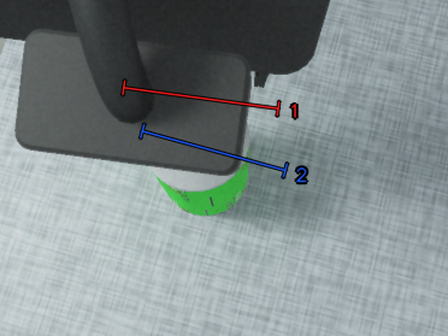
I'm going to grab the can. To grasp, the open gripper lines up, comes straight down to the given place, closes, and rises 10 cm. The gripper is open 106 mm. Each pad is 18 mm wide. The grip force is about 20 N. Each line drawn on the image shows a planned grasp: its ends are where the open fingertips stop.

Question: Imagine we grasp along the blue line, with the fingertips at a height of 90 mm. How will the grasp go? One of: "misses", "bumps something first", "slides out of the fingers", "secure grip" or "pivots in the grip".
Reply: secure grip
